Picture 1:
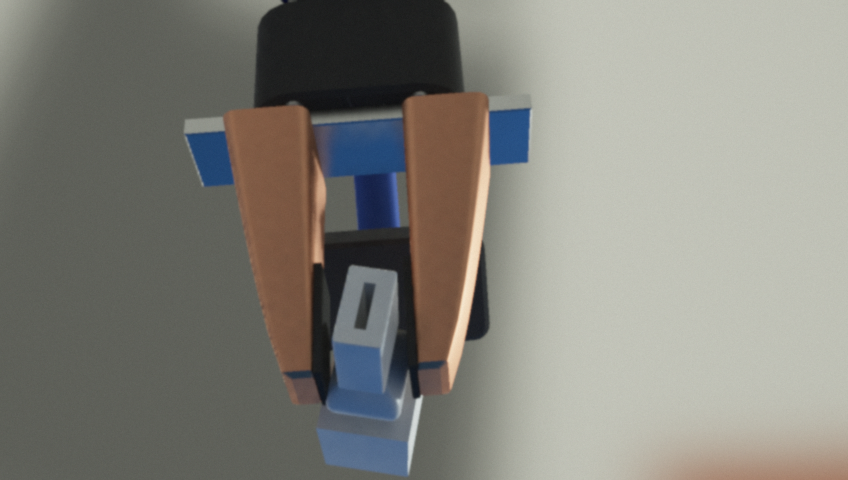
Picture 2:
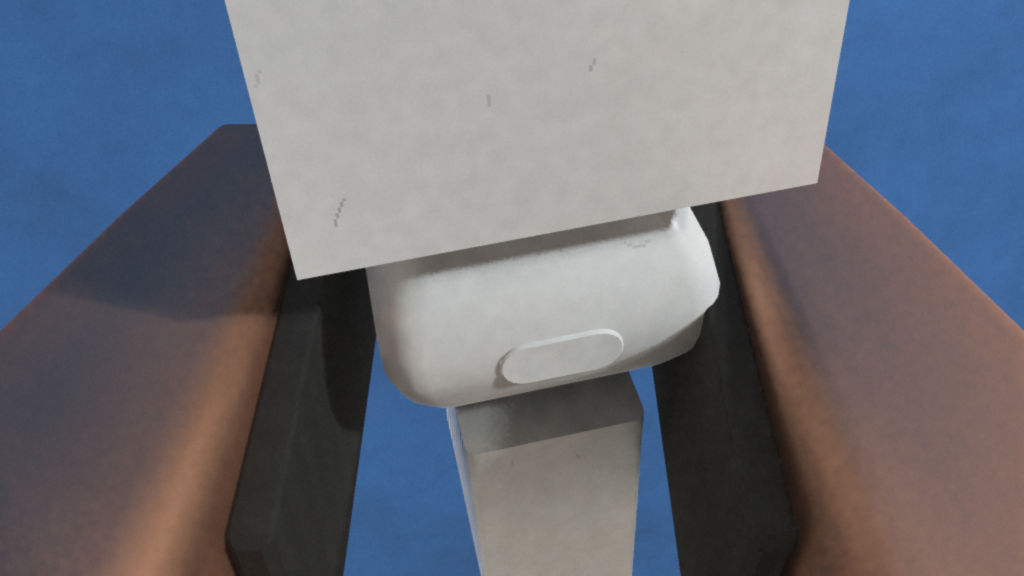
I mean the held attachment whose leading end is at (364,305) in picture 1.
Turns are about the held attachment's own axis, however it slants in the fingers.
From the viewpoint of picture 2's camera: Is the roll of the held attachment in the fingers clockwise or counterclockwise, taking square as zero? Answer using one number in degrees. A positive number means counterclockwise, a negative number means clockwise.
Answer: 12.4
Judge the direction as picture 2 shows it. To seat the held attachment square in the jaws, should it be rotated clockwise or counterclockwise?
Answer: clockwise
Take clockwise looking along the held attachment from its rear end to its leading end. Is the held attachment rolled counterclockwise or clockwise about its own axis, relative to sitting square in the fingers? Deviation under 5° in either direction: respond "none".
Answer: counterclockwise
